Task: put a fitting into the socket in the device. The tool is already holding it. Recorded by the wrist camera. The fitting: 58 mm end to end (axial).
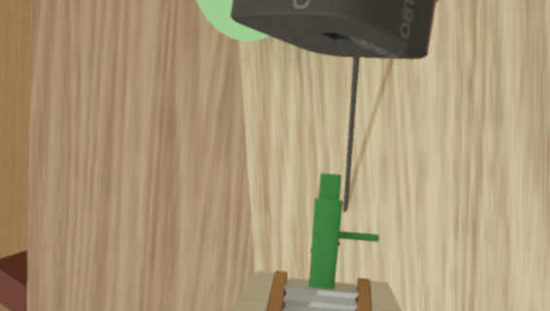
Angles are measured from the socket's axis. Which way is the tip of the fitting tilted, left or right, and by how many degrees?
Left, 4 degrees

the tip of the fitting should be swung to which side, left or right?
right

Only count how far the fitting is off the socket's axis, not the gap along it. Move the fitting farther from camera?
Yes

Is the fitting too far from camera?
No

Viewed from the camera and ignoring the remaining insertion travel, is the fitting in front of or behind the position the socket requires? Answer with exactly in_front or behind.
in_front

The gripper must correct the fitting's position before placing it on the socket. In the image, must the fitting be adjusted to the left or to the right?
To the left

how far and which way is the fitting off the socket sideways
3 mm right

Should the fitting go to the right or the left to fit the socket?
It should go to the left.
